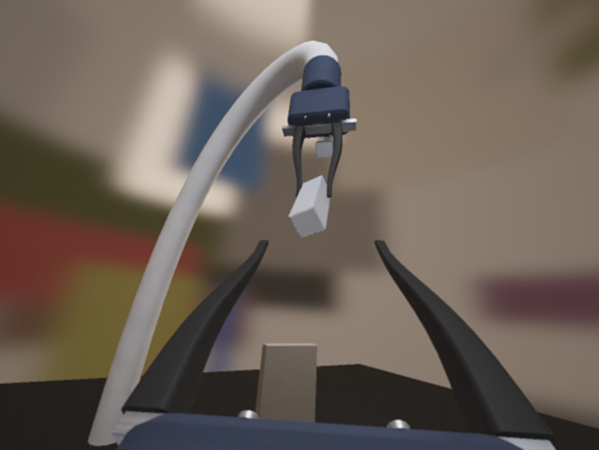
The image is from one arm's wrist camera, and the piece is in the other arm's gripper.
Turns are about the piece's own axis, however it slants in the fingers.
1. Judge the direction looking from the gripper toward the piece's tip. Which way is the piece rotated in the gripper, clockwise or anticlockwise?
Clockwise
